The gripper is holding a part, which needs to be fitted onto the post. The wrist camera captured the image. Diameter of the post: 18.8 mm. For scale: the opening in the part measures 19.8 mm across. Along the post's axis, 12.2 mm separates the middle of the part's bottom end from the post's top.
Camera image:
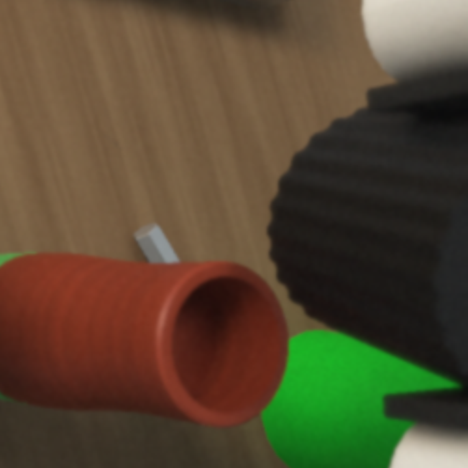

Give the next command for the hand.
Tilt the part's tail end 13 deg toward the top of the picture and 16 deg further from the camera, pivoting on its leading end. Shift the part 13 mm toward the bottom of the picture and 9 mm nearer to the camera. Then guide it straight on.
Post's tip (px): (227, 344)
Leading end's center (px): (382, 221)
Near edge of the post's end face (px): (158, 345)
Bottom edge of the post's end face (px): (228, 428)
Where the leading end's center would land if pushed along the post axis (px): (285, 228)
